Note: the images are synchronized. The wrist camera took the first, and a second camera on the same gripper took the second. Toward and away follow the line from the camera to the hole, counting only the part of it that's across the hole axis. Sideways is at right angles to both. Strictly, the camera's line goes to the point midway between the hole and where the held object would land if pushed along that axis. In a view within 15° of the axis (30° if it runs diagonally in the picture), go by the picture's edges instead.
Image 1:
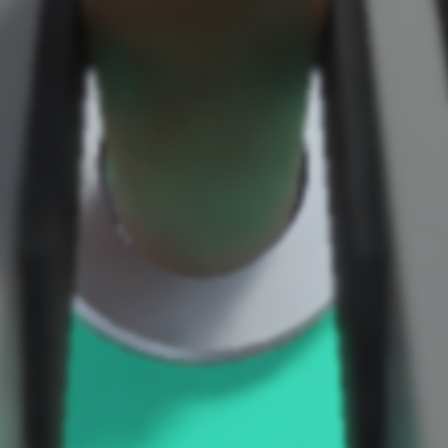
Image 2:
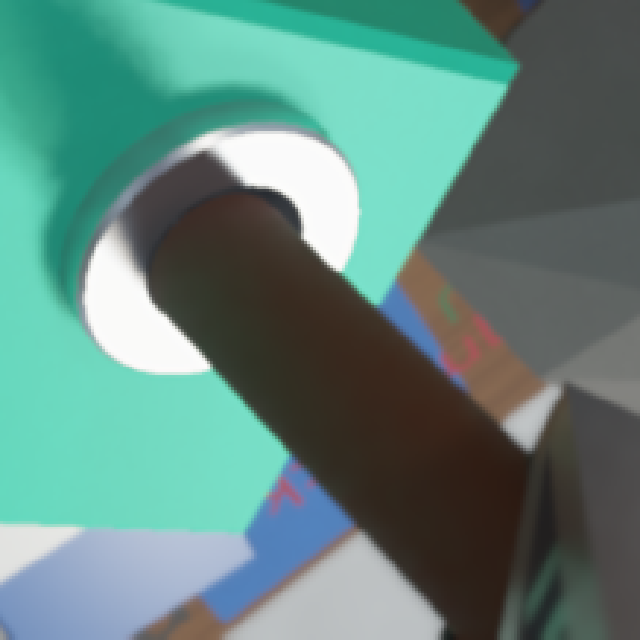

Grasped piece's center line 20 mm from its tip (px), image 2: [425, 472]
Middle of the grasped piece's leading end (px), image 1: [203, 184]
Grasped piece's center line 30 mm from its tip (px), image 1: [203, 26]
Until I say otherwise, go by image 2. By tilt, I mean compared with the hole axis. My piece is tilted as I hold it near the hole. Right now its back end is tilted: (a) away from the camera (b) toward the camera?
b
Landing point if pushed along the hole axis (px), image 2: [212, 252]
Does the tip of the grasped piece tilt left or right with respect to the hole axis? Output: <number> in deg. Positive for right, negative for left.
-7
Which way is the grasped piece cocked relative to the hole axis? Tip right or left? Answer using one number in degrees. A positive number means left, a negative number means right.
+7
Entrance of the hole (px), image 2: [226, 256]
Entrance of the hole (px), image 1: [203, 164]
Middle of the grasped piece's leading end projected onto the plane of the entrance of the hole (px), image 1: [201, 186]
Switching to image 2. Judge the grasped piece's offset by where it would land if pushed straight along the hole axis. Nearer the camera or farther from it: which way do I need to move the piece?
Farther from it.
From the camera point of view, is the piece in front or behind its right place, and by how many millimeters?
In front, 0.9 mm
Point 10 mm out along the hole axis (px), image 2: [308, 372]
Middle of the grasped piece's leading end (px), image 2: [217, 259]
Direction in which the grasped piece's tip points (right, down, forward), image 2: [-0.58, -0.40, 0.71]
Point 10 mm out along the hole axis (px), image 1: [232, 125]
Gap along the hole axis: 0.6 mm
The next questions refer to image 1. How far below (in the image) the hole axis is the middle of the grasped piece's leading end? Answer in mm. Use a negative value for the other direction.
+1.0
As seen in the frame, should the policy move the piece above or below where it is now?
Above
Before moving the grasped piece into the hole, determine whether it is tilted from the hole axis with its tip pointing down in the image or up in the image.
Down
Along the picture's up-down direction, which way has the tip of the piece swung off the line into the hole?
Downward
